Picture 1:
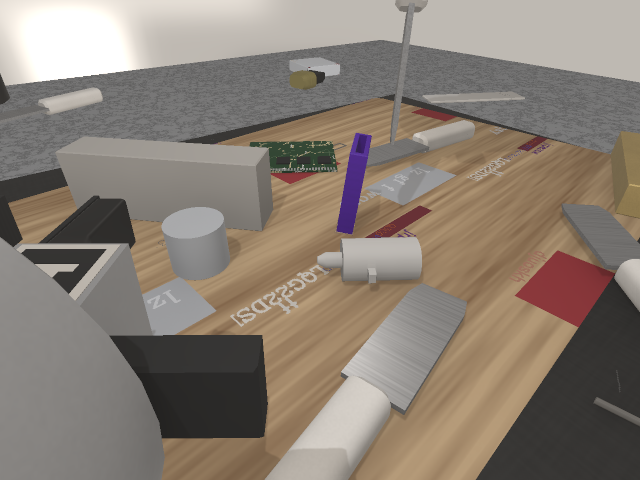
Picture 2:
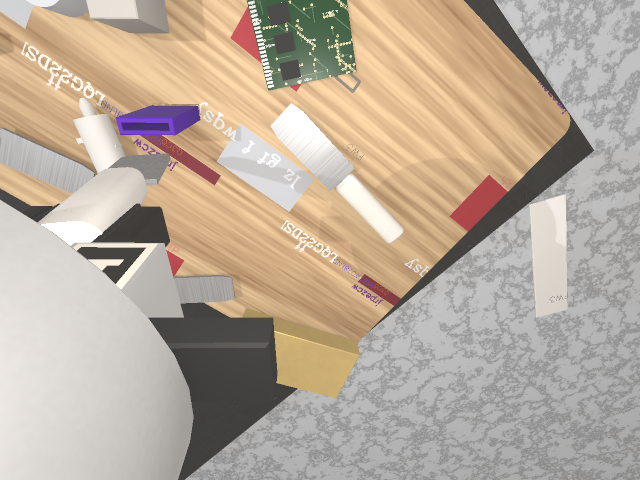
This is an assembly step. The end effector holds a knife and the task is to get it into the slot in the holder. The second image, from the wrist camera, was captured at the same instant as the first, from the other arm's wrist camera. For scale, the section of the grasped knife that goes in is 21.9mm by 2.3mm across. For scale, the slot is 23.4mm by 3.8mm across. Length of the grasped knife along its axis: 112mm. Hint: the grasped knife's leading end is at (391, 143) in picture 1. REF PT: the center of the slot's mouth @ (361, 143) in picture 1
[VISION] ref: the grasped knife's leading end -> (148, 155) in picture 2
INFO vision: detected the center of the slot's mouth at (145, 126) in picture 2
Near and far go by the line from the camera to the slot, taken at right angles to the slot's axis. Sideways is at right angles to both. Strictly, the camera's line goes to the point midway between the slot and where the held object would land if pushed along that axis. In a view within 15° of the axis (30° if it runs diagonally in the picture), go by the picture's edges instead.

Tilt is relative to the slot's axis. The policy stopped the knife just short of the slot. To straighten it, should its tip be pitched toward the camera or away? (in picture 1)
Its tip should be pitched away from the camera.
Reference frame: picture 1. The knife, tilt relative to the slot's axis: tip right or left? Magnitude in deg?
right, 5°
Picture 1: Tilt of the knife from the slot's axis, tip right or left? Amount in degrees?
right, 5°
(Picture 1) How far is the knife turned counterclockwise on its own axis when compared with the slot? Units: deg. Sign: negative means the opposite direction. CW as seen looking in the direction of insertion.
0
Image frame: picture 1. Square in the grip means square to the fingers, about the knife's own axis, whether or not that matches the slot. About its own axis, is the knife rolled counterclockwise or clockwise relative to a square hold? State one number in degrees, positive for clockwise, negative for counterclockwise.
-1
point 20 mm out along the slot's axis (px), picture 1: (369, 101)
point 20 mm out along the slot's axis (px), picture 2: (125, 135)
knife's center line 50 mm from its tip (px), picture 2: (127, 180)
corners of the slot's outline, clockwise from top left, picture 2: (120, 122), (168, 122), (170, 130), (123, 130)
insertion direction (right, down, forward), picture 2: [-0.02, -0.50, 0.86]
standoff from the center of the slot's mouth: 3.1 mm
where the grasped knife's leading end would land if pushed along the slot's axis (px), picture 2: (151, 153)
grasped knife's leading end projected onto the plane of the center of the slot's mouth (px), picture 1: (390, 149)
